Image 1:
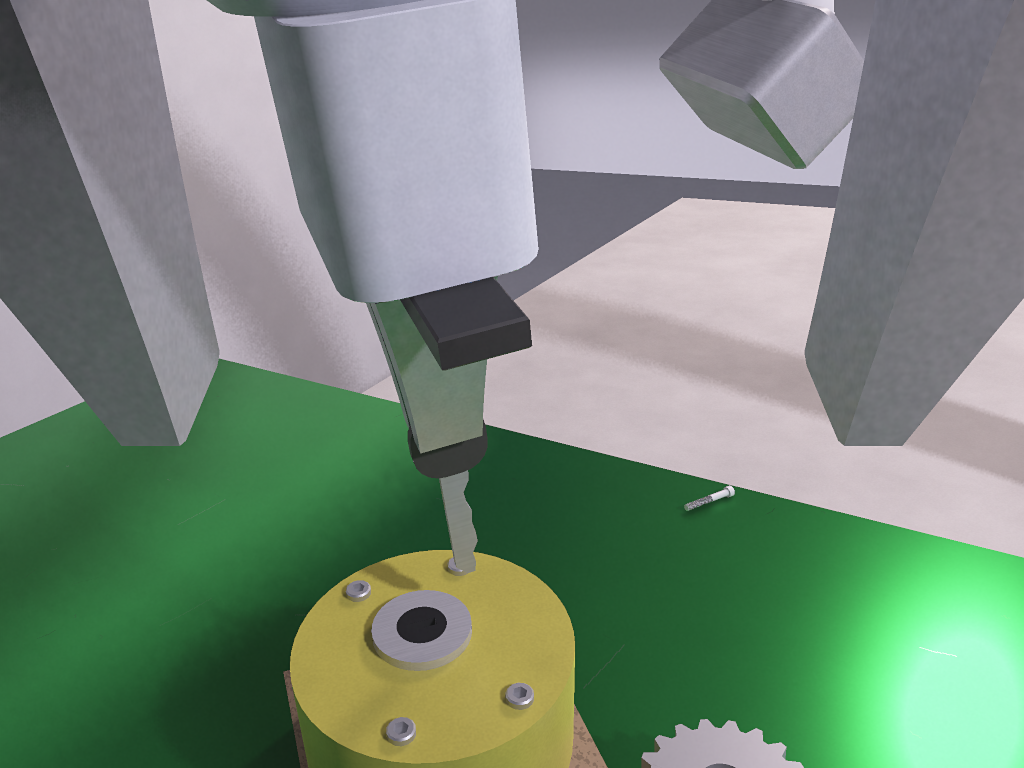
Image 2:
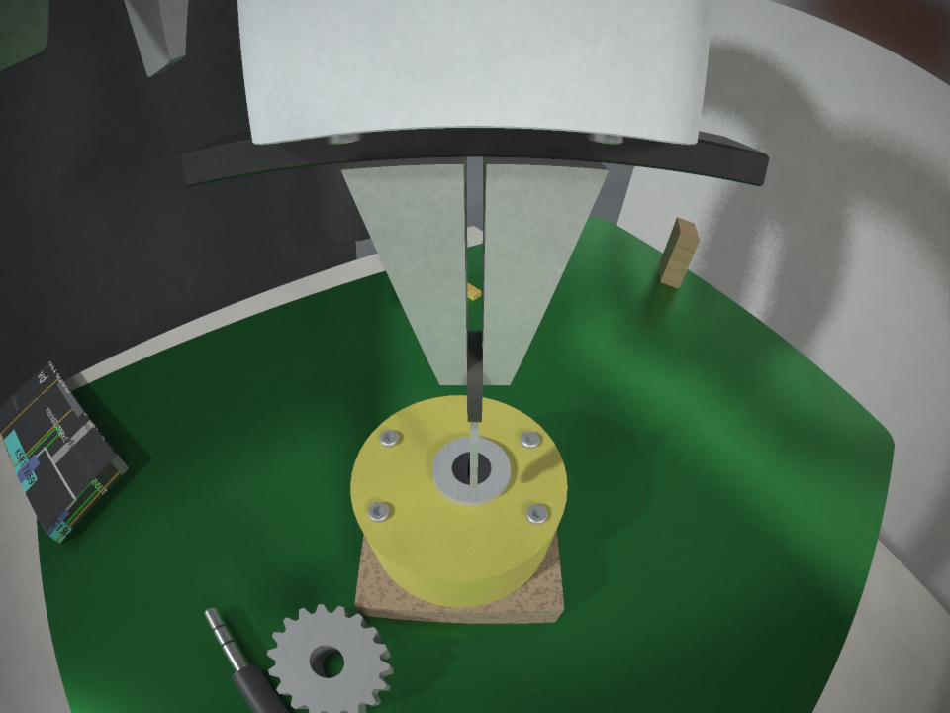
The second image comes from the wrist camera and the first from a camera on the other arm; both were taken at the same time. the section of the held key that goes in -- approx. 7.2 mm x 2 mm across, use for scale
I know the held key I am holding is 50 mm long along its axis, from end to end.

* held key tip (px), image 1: [470, 569]
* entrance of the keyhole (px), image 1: [421, 624]
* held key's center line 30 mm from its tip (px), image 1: [454, 477]
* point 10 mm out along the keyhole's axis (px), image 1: [419, 595]
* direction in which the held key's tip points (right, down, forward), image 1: [0.10, 0.85, 0.52]
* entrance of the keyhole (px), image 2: [471, 468]
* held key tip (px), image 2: [473, 484]
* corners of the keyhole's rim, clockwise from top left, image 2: [467, 458], [475, 458], [475, 478], [467, 477]
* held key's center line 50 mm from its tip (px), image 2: [475, 343]
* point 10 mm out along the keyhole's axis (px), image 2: [471, 451]
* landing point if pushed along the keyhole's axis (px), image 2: [473, 505]
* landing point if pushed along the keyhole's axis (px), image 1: [472, 609]
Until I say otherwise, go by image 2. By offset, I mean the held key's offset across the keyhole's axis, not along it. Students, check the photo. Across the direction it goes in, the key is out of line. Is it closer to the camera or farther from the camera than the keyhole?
Closer
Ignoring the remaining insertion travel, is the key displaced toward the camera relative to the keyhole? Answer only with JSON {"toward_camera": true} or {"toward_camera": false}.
{"toward_camera": true}
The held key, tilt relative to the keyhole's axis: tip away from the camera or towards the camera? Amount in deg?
towards, 5 degrees
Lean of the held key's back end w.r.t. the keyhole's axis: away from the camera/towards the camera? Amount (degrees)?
away, 5 degrees
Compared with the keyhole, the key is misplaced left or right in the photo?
Right
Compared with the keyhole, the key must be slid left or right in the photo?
Left
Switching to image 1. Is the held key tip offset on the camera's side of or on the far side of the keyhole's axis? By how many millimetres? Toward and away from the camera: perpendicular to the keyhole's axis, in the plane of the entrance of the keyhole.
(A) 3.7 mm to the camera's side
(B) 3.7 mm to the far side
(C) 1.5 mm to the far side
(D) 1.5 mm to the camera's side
B
